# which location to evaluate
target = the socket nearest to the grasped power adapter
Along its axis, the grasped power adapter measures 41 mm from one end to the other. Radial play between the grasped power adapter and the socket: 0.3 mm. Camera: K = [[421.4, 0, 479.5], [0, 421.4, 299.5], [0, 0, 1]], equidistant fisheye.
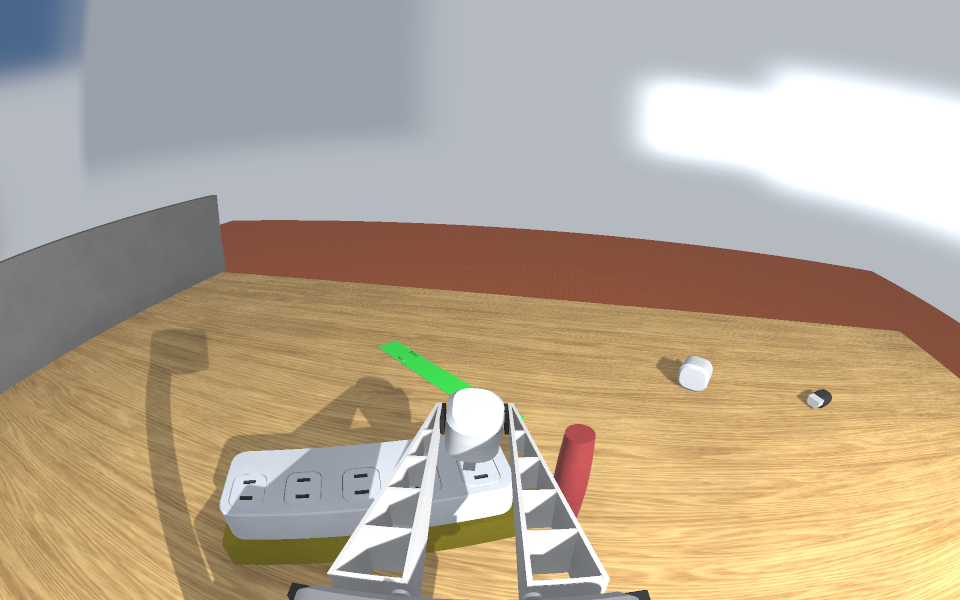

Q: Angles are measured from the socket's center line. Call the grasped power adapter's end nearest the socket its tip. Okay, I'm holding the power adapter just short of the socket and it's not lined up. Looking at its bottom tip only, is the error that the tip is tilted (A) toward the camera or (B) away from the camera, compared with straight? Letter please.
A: B
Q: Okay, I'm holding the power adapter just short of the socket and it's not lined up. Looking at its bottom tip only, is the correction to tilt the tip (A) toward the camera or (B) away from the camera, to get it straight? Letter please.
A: A
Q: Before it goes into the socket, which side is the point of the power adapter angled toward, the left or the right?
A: It's angled toward the left.
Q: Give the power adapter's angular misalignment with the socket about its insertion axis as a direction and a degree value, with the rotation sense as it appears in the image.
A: clockwise 16 deg
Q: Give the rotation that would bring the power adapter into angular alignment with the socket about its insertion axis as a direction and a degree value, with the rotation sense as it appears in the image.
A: anticlockwise 16 deg
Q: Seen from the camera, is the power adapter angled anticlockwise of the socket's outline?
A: No
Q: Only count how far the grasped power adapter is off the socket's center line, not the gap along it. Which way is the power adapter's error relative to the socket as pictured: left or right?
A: Left
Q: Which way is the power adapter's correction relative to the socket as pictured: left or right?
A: Right
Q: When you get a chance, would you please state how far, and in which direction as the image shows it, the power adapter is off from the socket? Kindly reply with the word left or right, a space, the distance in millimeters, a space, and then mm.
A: left 5 mm
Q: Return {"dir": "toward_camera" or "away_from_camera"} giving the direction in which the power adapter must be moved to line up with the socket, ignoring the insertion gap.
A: {"dir": "away_from_camera"}
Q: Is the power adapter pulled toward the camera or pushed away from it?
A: pulled
